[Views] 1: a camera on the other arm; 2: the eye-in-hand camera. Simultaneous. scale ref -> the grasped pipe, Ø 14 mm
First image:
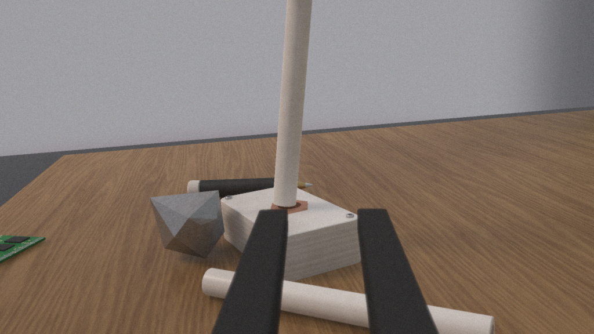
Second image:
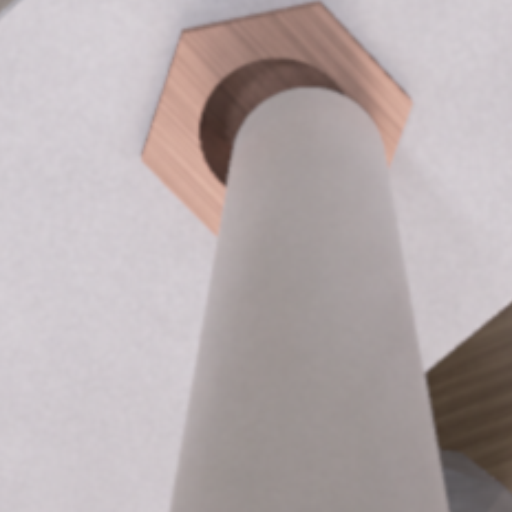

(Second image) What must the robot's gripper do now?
Swing the grasped pipe's tail end 2° right and 8° away from the camera, pivoting on its tip. Move the grasped pipe 2.6 mm left and 2.6 mm towards the camera. Then slide it straight in.
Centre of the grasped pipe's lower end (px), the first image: (284, 203)
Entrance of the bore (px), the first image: (289, 205)
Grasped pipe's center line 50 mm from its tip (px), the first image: (290, 121)
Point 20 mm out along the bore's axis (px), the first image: (287, 173)
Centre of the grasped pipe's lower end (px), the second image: (308, 162)
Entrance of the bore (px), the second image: (276, 132)
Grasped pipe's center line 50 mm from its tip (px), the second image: (308, 331)
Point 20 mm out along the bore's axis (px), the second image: (285, 212)
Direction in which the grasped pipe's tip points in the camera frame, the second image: [0.00, -0.16, 0.99]
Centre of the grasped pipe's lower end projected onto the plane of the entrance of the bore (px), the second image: (307, 154)
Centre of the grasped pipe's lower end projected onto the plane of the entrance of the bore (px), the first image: (284, 206)

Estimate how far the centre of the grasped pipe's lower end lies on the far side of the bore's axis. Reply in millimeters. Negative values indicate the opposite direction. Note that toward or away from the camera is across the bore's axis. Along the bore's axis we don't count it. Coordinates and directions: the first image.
-2.1

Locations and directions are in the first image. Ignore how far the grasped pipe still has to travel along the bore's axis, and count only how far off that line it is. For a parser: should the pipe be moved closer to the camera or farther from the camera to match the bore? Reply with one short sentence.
It should be moved farther from the camera.
